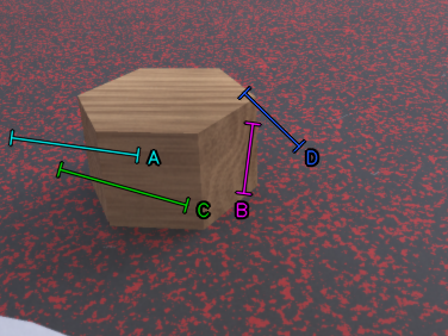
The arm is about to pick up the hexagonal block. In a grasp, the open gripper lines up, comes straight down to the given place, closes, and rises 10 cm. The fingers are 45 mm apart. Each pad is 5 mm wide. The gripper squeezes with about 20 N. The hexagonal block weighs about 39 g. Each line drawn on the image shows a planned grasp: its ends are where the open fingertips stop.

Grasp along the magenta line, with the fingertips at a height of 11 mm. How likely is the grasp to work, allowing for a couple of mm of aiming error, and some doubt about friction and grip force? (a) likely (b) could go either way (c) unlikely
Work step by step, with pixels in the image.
Open fingertips: [243, 193] and [252, 123]
Way in: clear.
The fingers overlap it by 21 mm from their tips.
They meet a corner or a slope.
That's too steep for friction to hold.
Answer: c
